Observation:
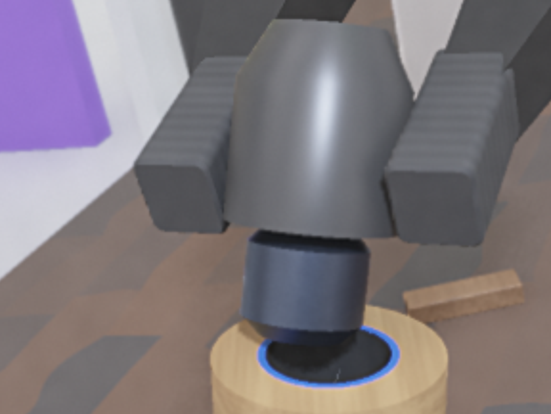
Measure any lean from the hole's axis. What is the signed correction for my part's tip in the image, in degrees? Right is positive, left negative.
7°
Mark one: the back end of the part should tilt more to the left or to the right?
left
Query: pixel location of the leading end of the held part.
(299, 336)
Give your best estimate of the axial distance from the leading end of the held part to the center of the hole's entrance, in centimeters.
0.17
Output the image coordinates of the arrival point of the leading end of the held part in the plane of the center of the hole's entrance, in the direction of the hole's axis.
(300, 348)
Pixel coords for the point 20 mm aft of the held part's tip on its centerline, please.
(315, 177)
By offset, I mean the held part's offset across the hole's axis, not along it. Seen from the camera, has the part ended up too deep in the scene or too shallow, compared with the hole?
Too deep
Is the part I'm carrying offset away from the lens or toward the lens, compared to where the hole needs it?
It's offset away from the lens.
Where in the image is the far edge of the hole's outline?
(327, 325)
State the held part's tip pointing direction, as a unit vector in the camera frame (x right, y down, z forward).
[-0.09, 0.98, 0.16]
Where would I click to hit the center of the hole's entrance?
(328, 353)
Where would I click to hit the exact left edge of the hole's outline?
(264, 354)
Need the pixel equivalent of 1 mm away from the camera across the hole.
3.7
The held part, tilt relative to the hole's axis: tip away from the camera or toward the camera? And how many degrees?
16° toward
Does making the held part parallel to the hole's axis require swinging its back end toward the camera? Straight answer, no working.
yes
